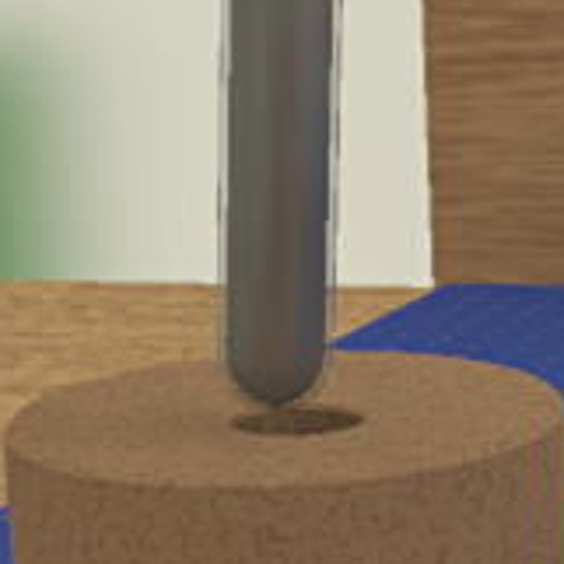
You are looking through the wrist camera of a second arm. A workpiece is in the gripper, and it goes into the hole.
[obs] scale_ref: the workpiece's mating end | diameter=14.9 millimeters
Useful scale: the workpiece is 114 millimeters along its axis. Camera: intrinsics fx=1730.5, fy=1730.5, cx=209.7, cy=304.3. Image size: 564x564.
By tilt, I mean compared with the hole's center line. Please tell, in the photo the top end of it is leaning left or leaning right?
right
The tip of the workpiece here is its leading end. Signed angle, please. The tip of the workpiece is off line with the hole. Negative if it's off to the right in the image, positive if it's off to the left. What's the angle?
4°
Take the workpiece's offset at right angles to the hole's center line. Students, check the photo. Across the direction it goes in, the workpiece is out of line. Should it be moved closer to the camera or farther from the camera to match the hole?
Farther
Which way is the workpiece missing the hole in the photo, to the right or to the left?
It's missing it to the left.
